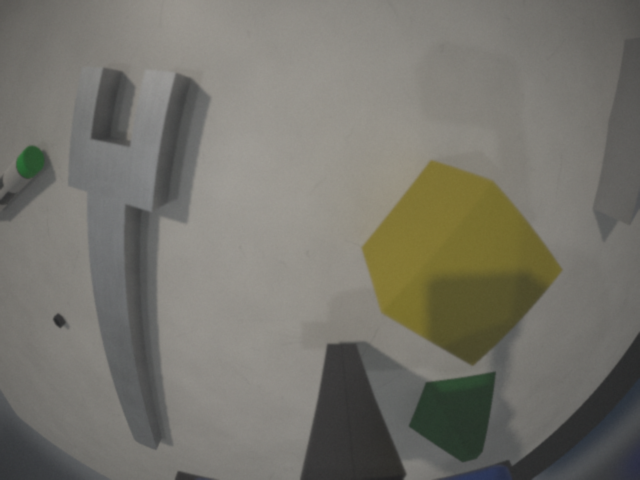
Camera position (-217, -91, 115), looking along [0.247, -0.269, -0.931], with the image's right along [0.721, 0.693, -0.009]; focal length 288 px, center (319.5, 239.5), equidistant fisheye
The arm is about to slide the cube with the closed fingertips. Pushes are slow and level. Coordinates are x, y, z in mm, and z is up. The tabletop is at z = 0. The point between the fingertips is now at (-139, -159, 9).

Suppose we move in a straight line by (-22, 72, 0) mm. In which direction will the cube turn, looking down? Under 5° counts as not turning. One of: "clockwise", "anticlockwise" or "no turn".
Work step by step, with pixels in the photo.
The push goes from (340, 354) to (430, 227).
In the photo, it goes mostly up.
The center of mass is at (456, 258). Projected to the push's height, it's at (442, 243).
The push's line passes left of the center of mass.
Pushing up, left of the center of mass, turns it clockwise.
Answer: clockwise

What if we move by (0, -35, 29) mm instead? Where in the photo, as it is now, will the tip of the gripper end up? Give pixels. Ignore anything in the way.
(291, 427)
